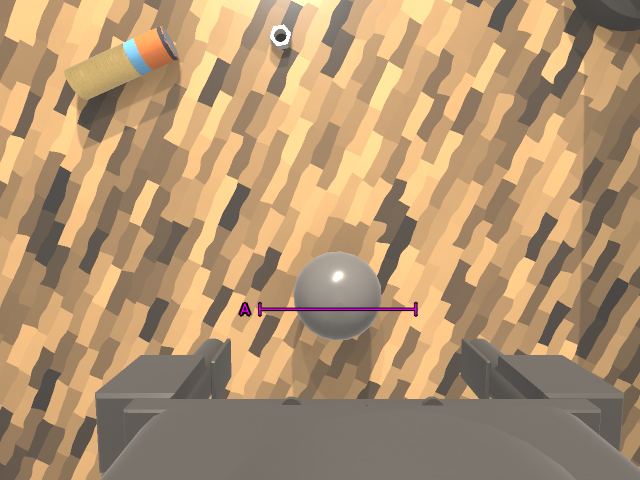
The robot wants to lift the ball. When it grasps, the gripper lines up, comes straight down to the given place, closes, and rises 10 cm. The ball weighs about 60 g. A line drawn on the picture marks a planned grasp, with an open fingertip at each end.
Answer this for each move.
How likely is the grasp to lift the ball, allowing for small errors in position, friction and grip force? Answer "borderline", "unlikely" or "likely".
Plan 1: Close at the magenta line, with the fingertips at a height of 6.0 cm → unlikely
